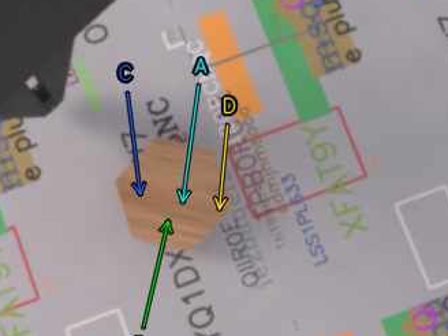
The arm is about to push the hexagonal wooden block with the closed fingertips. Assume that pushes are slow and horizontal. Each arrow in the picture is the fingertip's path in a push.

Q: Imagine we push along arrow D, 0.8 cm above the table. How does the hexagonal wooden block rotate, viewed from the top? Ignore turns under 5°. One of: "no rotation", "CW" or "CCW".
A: CW
